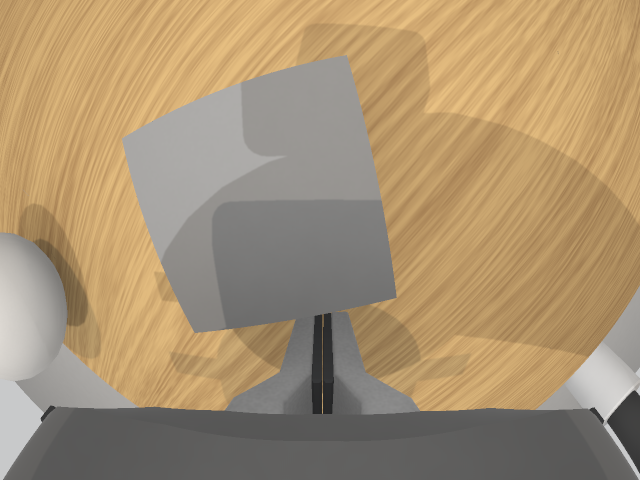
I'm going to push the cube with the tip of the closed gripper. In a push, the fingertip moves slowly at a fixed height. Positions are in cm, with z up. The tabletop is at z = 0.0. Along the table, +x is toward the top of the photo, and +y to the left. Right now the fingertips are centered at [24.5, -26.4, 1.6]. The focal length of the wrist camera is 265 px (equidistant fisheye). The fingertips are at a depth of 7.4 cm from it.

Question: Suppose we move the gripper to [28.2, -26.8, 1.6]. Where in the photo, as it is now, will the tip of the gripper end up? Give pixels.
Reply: [340, 223]

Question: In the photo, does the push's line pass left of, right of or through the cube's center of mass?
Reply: Right of it

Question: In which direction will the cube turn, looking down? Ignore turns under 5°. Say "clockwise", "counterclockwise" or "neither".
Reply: counterclockwise

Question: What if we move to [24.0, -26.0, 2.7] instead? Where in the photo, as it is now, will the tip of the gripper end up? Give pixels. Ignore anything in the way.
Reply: [309, 383]

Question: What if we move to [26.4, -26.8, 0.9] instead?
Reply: [337, 278]
